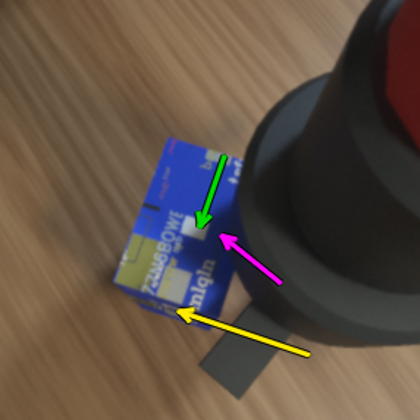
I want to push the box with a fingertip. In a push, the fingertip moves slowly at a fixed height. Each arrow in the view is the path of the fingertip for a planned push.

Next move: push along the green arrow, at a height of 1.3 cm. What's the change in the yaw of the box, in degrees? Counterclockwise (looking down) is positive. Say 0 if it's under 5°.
0
